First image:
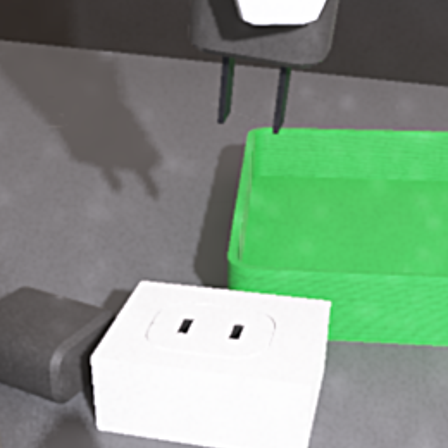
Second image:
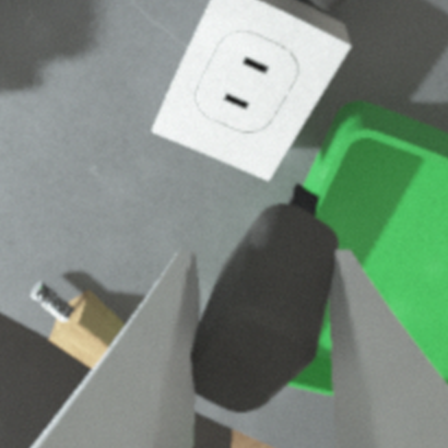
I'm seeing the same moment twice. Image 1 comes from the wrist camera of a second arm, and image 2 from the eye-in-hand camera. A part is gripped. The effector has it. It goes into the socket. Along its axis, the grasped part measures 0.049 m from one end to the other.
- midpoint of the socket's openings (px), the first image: (210, 328)
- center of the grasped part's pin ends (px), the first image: (250, 123)
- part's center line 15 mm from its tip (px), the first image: (257, 59)
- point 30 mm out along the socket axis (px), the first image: (212, 212)
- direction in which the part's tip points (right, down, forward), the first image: [-0.04, 0.72, 0.69]
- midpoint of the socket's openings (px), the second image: (246, 83)
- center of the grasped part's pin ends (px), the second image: (293, 208)
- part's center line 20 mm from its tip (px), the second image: (275, 264)
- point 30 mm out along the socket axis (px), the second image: (238, 131)
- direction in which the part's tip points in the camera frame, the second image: [0.22, -0.69, 0.69]
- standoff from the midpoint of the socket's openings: 44.9 mm
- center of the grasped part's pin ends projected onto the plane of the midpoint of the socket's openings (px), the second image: (292, 122)
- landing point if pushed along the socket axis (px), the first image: (244, 297)
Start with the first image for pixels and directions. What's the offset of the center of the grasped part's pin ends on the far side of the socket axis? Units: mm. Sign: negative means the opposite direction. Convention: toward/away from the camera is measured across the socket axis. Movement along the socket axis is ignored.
16.2
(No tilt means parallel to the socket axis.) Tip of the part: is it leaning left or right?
Left.
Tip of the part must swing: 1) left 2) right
2
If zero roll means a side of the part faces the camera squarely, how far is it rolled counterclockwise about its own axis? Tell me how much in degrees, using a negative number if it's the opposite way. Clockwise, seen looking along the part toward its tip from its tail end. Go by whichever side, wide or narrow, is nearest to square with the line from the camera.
-10.9
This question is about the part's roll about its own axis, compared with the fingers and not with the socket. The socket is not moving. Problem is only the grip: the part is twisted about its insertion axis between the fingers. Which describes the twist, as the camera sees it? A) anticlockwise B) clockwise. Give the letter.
B
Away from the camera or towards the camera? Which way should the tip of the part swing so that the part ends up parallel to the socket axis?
towards
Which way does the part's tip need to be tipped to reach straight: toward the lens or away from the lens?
Toward the lens, by 9.9°.
